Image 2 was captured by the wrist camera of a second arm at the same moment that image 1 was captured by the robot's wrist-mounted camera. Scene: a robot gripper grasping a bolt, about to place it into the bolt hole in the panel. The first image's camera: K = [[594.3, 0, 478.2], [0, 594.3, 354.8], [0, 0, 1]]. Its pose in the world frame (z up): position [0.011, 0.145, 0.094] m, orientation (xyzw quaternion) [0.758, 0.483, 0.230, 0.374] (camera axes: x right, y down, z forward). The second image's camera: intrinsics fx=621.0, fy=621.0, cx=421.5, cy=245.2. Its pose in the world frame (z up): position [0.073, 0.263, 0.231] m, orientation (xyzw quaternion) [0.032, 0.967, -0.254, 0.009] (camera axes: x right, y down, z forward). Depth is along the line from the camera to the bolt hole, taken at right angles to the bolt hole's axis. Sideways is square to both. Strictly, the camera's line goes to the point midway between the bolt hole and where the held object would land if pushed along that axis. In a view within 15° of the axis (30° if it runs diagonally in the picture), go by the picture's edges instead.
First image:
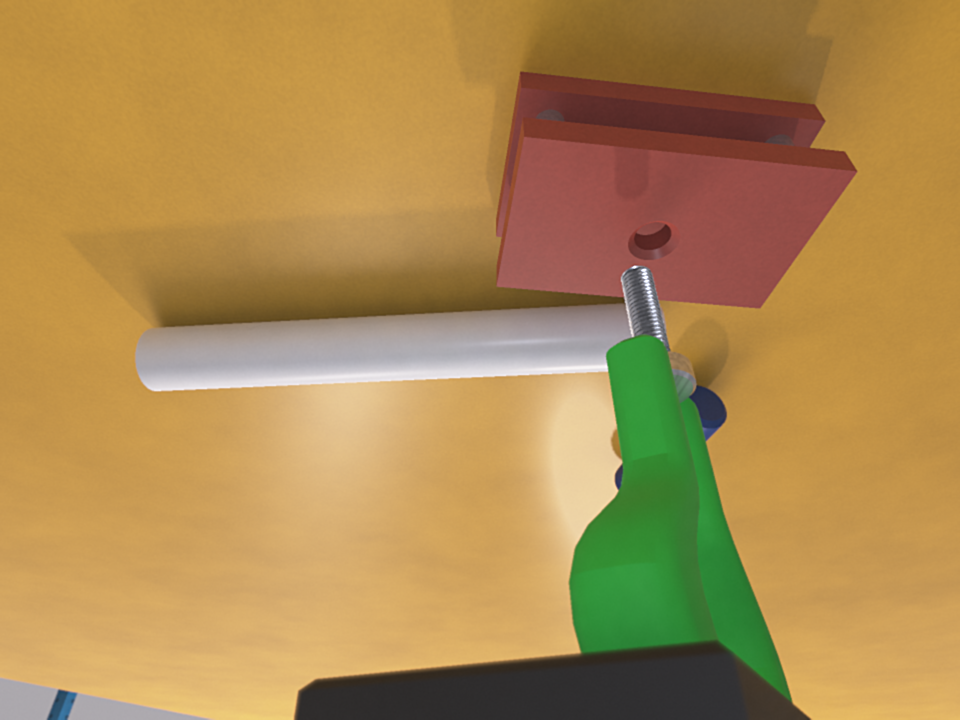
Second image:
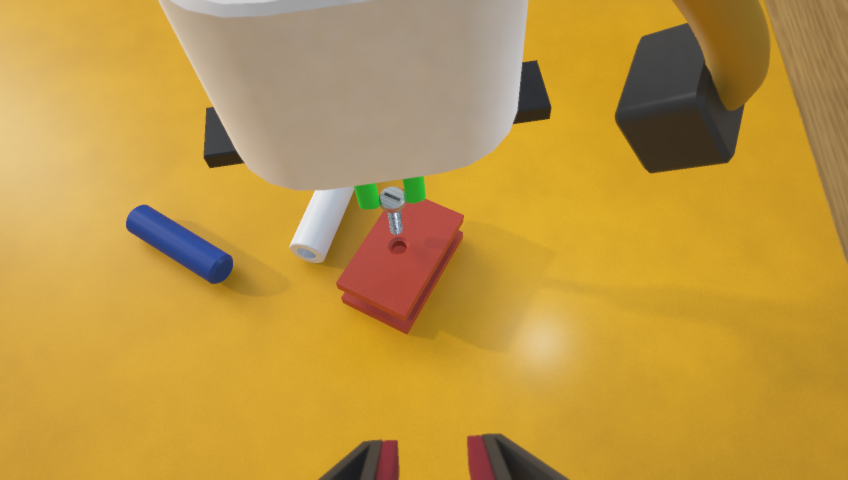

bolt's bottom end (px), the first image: (636, 275)
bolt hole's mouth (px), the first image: (653, 241)
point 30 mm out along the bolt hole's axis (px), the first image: (691, 391)
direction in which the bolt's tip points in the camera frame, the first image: [0.01, -0.79, 0.61]
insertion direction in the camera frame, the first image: [0.01, -0.79, 0.61]
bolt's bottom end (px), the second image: (396, 229)
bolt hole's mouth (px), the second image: (398, 246)
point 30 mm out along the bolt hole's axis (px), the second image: (393, 204)
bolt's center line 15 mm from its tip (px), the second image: (393, 208)
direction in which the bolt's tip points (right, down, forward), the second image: [0.03, 0.49, 0.87]
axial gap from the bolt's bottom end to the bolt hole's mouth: 6.0 mm
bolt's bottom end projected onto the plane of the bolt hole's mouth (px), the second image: (397, 237)
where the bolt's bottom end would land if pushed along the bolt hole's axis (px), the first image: (630, 250)
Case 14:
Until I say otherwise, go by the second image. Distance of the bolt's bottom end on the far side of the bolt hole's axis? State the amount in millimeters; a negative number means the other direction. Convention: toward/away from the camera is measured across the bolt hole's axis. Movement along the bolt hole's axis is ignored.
+3.9
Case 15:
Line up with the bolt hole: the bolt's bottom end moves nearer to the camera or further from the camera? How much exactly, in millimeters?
3.9 mm nearer
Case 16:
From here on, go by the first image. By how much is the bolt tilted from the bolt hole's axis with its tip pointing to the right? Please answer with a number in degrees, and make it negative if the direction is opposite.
0
